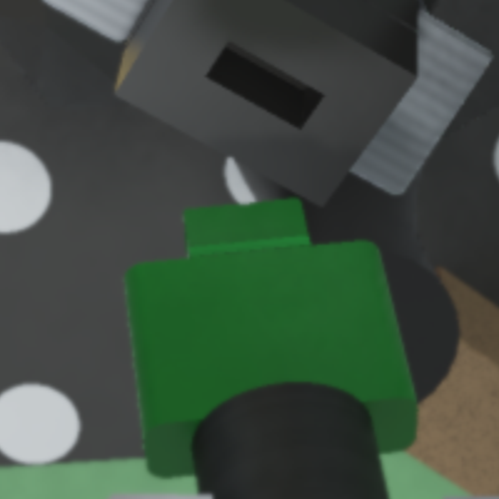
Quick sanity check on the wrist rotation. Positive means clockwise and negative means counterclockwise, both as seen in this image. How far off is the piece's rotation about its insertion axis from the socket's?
-32°
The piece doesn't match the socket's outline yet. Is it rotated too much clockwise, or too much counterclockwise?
It's rotated too much counterclockwise.
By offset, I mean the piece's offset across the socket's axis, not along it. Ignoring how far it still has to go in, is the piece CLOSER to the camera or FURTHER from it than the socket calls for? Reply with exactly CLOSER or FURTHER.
FURTHER
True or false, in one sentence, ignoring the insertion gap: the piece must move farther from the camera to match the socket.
False, it must not move farther from the camera.
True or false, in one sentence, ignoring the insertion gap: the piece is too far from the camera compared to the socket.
True, it is too far from the camera.
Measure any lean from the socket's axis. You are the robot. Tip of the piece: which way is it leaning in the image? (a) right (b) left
b
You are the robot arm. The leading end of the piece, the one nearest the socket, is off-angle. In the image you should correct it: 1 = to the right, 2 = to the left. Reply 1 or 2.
1
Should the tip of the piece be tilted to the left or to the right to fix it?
The tip should be tilted to the right.
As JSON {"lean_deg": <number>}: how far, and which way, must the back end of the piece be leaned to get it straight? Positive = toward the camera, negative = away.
{"lean_deg": 9}
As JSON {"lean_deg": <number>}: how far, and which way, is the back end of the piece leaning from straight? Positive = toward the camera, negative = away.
{"lean_deg": -9}
